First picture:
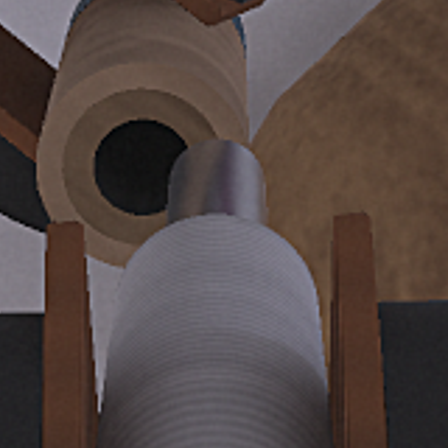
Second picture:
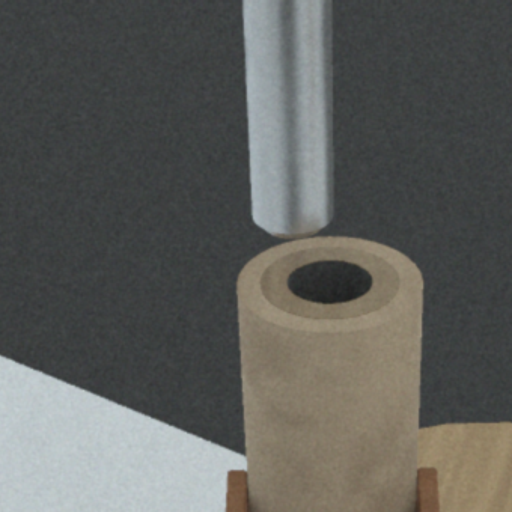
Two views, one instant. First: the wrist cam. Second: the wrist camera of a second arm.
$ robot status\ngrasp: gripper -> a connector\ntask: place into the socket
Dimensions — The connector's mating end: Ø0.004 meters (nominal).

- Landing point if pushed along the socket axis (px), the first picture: (217, 171)
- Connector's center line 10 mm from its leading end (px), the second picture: (288, 29)
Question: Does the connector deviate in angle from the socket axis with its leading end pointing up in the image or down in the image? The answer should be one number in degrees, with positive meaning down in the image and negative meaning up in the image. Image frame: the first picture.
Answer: 0.0
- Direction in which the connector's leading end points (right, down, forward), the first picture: [0.01, -0.24, 0.97]
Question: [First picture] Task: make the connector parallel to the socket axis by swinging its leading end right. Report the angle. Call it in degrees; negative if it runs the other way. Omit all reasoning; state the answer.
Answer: 0.0
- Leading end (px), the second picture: (293, 225)
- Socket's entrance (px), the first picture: (143, 167)
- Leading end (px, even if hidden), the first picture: (217, 181)
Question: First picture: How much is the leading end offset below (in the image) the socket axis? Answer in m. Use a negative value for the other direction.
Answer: 0.0002
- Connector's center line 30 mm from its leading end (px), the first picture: (215, 430)
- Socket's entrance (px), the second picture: (329, 282)
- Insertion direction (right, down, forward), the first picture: [0.01, -0.24, 0.97]
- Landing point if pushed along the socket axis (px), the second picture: (294, 256)
